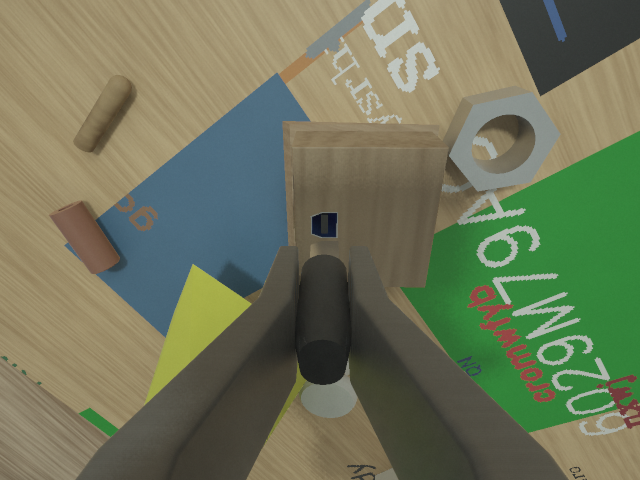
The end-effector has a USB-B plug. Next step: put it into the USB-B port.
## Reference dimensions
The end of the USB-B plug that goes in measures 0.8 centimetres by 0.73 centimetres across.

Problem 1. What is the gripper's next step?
It's lined up and straight, so push it straight in.
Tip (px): [324, 253]
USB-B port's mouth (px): [324, 225]
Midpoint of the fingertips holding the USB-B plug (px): [323, 289]
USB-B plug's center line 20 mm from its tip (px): [323, 300]
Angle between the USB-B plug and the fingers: 0°
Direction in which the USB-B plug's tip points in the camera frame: [0.02, -0.49, 0.87]
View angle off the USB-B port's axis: 27°
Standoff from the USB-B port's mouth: 17 mm
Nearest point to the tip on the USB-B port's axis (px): [324, 253]
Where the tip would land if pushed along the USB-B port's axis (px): [324, 225]
